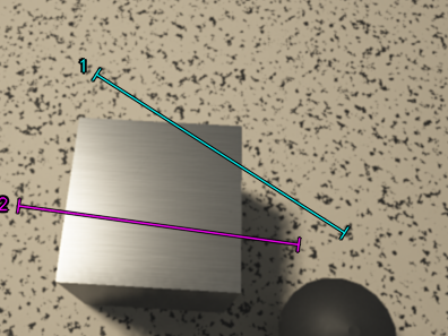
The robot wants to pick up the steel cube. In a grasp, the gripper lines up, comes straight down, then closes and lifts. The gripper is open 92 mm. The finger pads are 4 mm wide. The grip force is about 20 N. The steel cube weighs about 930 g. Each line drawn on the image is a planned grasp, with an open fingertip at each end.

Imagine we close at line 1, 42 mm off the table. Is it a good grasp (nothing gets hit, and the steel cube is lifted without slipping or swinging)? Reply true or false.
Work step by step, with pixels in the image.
Open fingertips: (96, 74) and (344, 232)
Way in: clear.
The fingers overlap it by 7 mm from their tips.
They meet a corner or a slope.
That's too steep for friction to hold.
Answer: false
